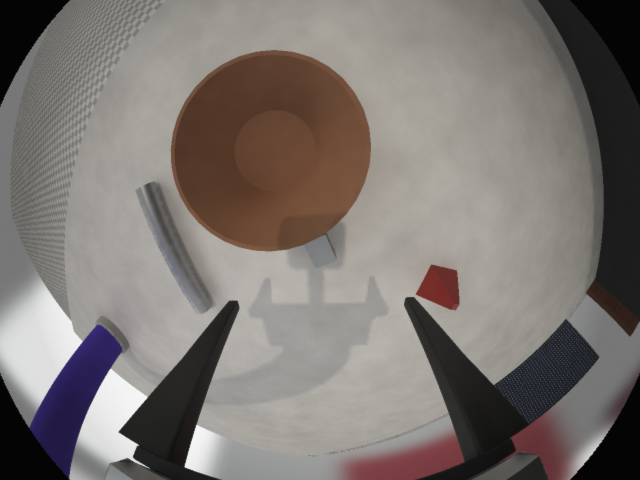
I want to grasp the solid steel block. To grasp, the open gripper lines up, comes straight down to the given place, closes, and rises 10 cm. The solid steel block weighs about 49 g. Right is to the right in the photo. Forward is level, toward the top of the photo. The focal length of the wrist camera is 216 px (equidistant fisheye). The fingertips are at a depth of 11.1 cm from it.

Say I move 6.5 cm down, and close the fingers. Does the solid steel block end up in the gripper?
No.
